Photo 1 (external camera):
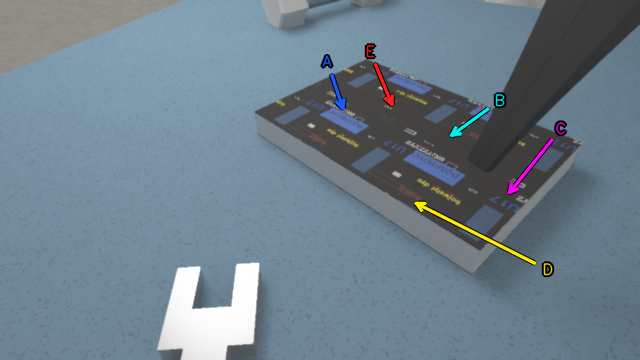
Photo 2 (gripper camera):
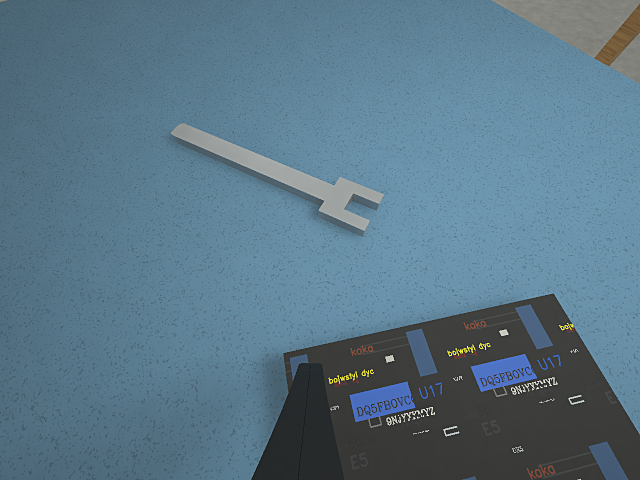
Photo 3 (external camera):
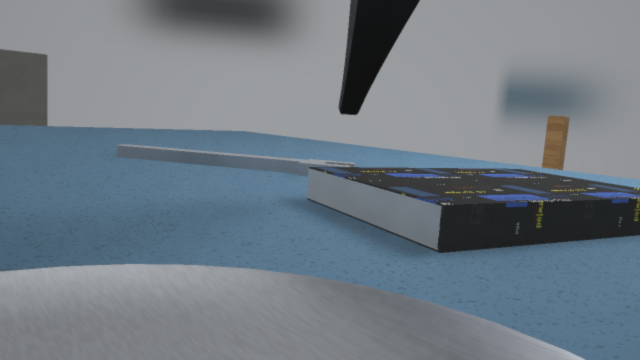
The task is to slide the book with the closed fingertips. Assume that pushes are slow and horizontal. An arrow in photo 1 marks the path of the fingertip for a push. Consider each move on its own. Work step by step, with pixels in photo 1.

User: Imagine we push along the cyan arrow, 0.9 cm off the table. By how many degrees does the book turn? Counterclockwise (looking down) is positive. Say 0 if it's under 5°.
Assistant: Center of mass: (404, 137)
Path: (487, 109) to (451, 135)
Looking along the push, its line passes 2.3 cm left of the center of mass.
Pushing on the left turns it clockwise.
Answer: -10

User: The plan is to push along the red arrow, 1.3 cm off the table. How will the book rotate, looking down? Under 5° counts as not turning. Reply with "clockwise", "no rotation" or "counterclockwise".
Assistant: Center of mass: (404, 137)
Path: (375, 64) to (391, 104)
The line of the push goes through the center of mass.
The fingertip meets that side 51° from head-on, so it slides along it, and the force ends up right of the center of mass.
That turns it counterclockwise.
Answer: counterclockwise
